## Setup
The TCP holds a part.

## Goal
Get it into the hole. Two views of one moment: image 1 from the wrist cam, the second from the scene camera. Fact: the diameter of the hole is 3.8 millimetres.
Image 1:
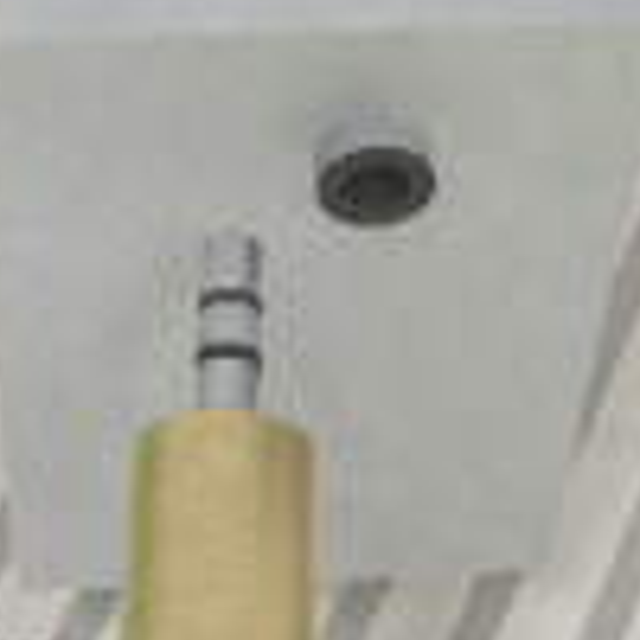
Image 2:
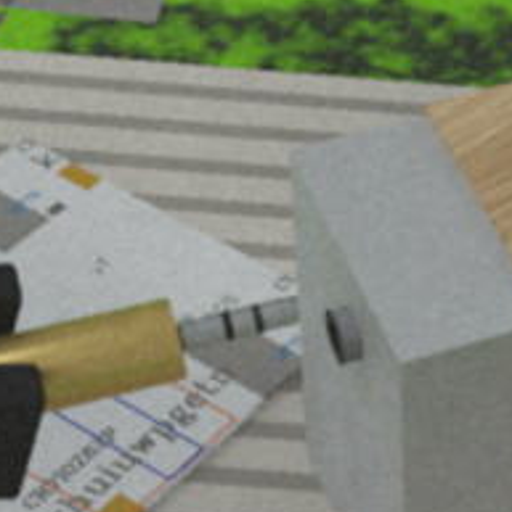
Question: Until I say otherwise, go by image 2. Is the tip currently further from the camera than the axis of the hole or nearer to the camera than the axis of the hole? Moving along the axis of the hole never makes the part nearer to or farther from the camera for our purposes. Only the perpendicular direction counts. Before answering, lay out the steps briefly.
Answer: Image 2: tip at [297, 309], hole at [334, 337]
Image 1: tip at [233, 243], hole at [376, 187]
Let g be the gap along the axis, d the offset away from image 2's camera, and s the offset downward in image 2
s ≈ -4.3 mm
In image 2 it looks 3.3 mm out along the axis: 0.98 g + 0.21 d = 3.3
In image 1 it looks -8.2 mm across the axis (right is positive): -0.79 d + 0.62 s = -8.2
Solving: g = 1.9 mm, d = 7.0 mm
Answer: further
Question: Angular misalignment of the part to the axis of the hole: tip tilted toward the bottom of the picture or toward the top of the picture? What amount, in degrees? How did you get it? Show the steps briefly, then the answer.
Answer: Tip at [297, 309]
20 mm back along its center line: [125, 350]
If it were straight, that would be at [127, 355]
The difference has a component of 5.5 px toward the top of the picture
At about 8.72 px/mm, that's 5.5 / 8.72 = 0.6 mm
Its tail end leans asin(0.6 / 20) = 2° that way, so its tip points toward the bottom of the picture
Answer: down, 2 deg
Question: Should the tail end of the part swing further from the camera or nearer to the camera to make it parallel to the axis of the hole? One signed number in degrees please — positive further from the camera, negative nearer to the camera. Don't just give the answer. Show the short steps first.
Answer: If it were straight, the part would be seen about 79° from end-on
It's seen about 85° from end-on
Its tail end leans 85 - 79 = 6° further from the camera, so its tip points nearer to the camera
Answer: -6
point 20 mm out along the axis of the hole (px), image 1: [415, 488]
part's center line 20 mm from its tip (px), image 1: [220, 561]
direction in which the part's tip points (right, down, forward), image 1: [0.03, -0.79, 0.61]
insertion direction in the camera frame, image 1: [-0.07, -0.76, 0.65]
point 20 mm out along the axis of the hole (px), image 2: [162, 385]
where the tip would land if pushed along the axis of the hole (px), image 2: [312, 304]
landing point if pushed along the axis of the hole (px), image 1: [231, 217]
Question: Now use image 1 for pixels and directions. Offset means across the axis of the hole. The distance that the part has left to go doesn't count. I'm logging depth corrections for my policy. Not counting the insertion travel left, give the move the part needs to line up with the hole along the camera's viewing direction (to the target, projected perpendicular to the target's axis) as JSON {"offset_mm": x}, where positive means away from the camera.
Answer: {"offset_mm": -1.3}
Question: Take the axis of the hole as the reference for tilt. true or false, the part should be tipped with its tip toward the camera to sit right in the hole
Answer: false
